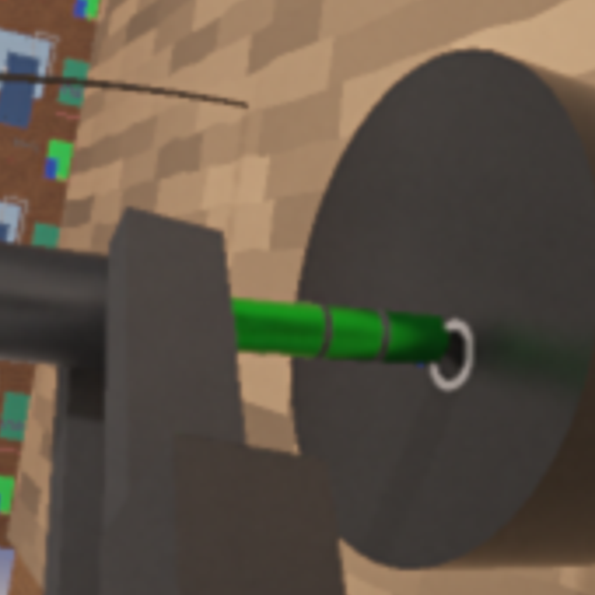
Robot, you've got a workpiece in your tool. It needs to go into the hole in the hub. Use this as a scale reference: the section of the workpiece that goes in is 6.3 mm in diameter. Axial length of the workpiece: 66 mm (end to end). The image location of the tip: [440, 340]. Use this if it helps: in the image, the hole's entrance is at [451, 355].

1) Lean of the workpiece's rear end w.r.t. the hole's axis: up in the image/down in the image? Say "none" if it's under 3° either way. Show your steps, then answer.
Tip at [440, 340]
50 mm back along its center line: [35, 304]
If it were straight, that would be at [45, 276]
The difference has a component of 30.1 px down in the image
At about 9.43 px/mm, that's 30.1 / 9.43 = 3.2 mm
Its rear end leans asin(3.2 / 50) = 4° that way, so its tip points up in the image
Answer: Down
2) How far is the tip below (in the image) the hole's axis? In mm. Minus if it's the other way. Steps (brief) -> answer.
Tip at [440, 340], hole at [451, 355]
Gap along the axis ≈ 3.4 mm
Pushed straight in, it lands at [461, 343]
Its miss has a component of 12.6 px up in the image
Scale that way ≈ 7.97 px/mm
Offset = 12.6 / 7.97 = 1.6 mm
Answer: -1.6
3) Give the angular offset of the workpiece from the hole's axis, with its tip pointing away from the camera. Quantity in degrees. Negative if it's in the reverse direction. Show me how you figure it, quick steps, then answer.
If it were straight, the workpiece would be seen about 54° from end-on
It's seen about 58° from end-on
Its rear end leans 58 - 54 = 4° away from the camera, so its tip points toward the camera
Answer: -4
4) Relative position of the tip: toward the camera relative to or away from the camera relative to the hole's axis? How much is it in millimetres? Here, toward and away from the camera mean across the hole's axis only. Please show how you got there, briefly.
Tip at [440, 340], hole at [451, 355]
Gap along the axis ≈ 3.4 mm
Pushed straight in, it lands at [461, 343]
Its miss has a component of 8.3 px toward the camera
Scale that way ≈ 4.71 px/mm
Offset = 8.3 / 4.71 = 1.8 mm
Answer: Toward, 1.8 mm
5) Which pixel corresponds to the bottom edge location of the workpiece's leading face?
[438, 358]
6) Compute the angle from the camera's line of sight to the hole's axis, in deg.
53°
